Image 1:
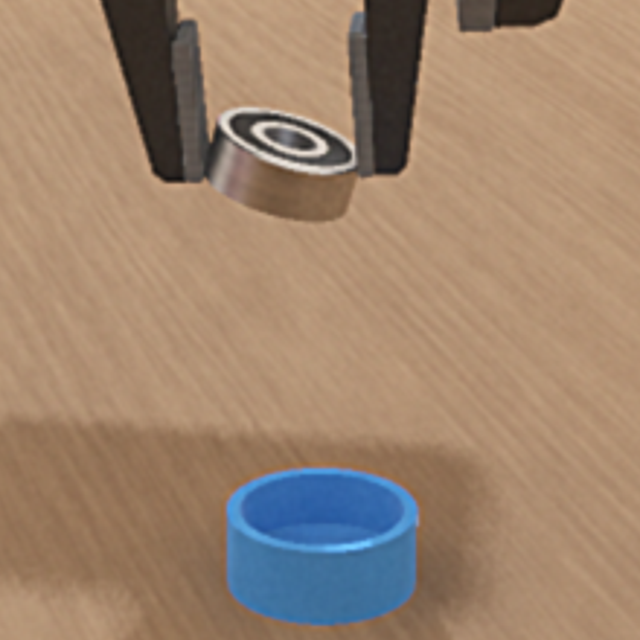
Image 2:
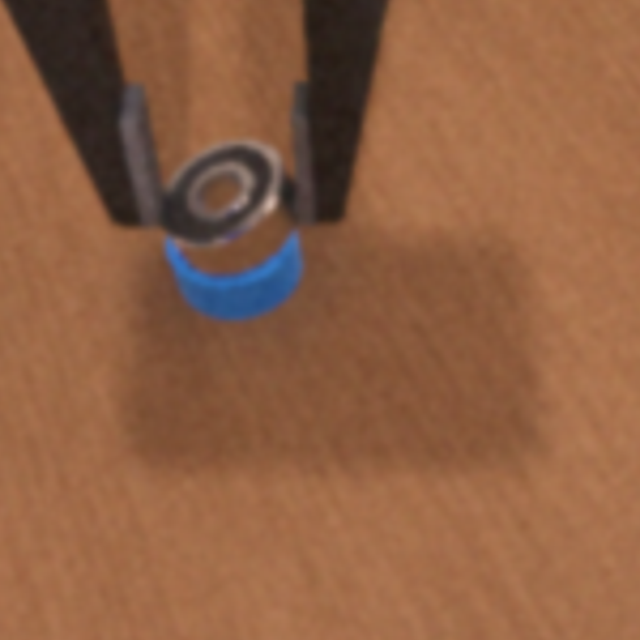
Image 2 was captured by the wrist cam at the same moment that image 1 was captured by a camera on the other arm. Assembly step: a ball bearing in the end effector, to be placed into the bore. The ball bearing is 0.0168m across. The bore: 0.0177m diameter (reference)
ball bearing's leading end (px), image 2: (240, 221)
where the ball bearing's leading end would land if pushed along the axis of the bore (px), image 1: (275, 422)
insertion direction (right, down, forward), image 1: [0.00, 0.92, 0.39]

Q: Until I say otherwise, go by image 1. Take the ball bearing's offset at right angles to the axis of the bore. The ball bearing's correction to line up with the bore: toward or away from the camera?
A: Toward
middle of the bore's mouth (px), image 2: (230, 235)

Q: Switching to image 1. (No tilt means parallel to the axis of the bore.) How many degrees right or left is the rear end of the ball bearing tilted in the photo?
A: 16° right.

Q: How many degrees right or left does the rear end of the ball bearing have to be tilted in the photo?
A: 16° left.
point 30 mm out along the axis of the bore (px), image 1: (324, 246)
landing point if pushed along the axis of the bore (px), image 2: (273, 348)
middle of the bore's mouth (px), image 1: (322, 508)
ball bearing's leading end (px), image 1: (275, 188)
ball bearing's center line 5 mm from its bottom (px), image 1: (287, 147)
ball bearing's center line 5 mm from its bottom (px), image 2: (223, 196)
